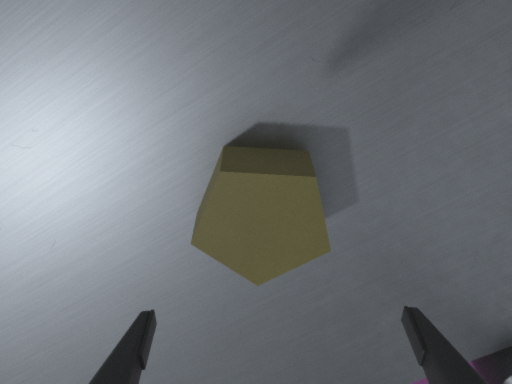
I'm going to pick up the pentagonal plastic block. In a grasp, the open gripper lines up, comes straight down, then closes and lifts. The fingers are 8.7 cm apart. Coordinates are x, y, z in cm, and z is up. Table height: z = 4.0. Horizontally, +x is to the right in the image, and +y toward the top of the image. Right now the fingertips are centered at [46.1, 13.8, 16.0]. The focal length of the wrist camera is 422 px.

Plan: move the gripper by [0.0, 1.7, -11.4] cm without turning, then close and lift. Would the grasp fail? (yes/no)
yes
